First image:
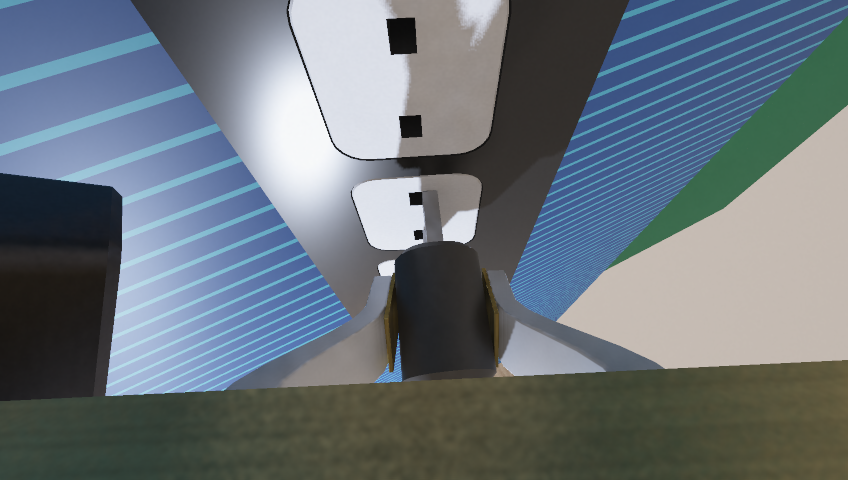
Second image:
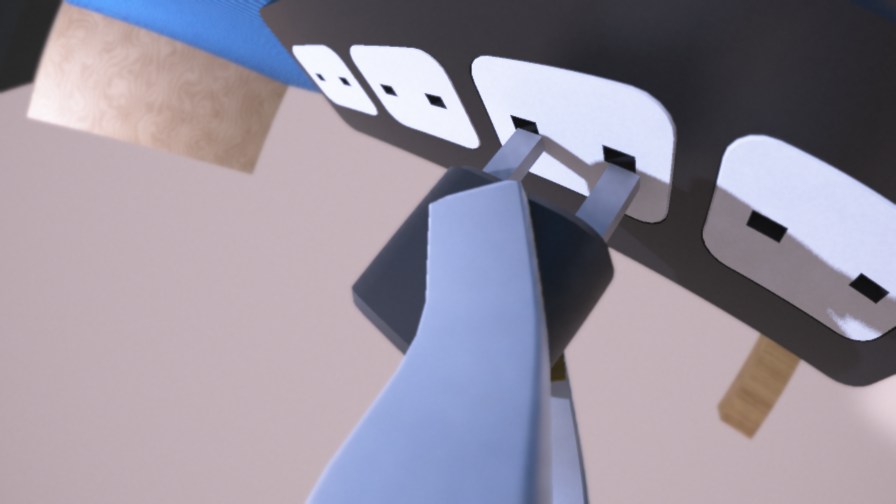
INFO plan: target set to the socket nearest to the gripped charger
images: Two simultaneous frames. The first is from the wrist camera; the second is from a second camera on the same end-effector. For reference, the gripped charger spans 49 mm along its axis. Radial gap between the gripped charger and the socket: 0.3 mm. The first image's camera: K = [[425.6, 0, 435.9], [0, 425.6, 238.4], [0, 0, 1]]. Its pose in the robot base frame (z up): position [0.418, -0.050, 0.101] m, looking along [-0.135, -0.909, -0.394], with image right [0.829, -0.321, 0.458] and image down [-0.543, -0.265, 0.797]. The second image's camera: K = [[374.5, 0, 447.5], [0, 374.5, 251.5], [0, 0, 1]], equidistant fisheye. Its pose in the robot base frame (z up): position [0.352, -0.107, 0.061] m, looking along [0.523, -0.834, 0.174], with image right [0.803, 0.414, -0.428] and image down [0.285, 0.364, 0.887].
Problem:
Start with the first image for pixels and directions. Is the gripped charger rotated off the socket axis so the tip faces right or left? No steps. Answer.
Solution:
Left

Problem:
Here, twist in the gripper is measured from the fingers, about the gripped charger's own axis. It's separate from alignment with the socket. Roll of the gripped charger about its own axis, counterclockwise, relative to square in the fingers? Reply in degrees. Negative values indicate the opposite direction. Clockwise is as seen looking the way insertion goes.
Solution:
-3

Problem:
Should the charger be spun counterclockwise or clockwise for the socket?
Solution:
Counterclockwise

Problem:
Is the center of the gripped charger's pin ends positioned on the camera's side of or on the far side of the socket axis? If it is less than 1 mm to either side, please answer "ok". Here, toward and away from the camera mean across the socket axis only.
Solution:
Camera's side

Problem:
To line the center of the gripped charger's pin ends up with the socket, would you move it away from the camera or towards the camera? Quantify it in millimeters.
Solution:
Away, 2 mm

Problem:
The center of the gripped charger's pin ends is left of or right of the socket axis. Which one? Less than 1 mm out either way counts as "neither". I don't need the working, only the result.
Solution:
Right

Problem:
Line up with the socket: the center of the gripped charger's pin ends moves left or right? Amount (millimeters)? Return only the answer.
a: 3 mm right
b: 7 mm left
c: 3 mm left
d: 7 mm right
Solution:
c

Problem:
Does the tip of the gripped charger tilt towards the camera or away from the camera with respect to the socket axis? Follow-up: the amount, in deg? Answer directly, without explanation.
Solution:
0°
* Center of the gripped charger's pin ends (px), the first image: x=429, y=215
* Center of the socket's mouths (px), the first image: x=419, y=218
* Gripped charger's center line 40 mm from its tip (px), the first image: x=444, y=354
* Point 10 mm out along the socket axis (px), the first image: x=421, y=248
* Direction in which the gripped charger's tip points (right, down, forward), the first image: [-0.10, -0.89, 0.44]
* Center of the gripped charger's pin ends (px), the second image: x=577, y=153
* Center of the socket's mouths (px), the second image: x=569, y=140
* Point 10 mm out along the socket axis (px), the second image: x=541, y=175
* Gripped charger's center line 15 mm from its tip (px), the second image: x=536, y=209
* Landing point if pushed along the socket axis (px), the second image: x=577, y=152
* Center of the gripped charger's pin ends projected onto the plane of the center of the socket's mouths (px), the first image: x=429, y=215
